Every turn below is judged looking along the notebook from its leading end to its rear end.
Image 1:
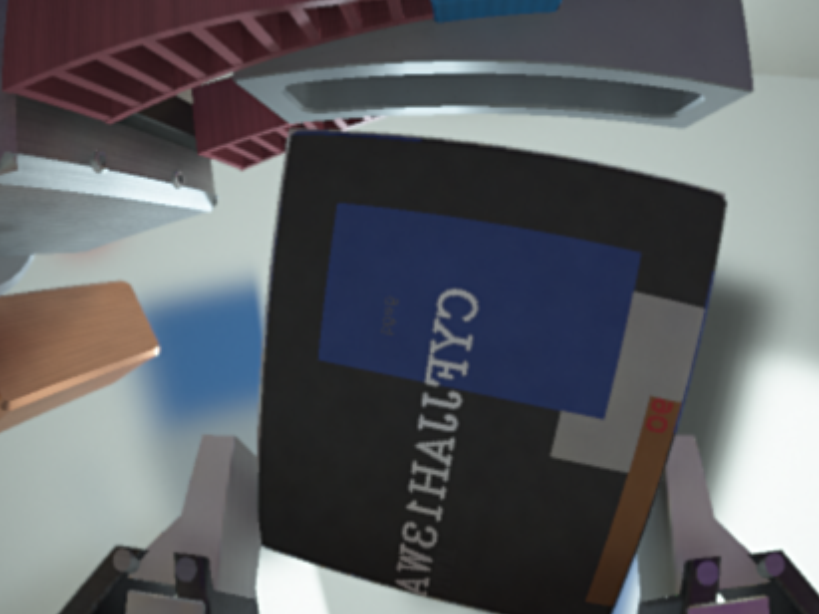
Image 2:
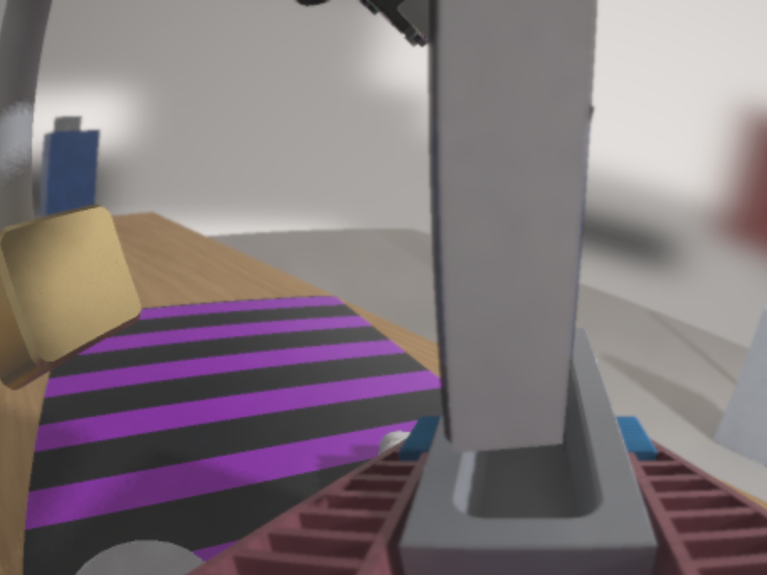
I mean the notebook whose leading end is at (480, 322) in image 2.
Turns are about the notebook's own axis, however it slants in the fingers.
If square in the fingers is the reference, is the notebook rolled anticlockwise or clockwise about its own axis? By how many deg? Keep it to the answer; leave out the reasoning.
Clockwise, 10 degrees
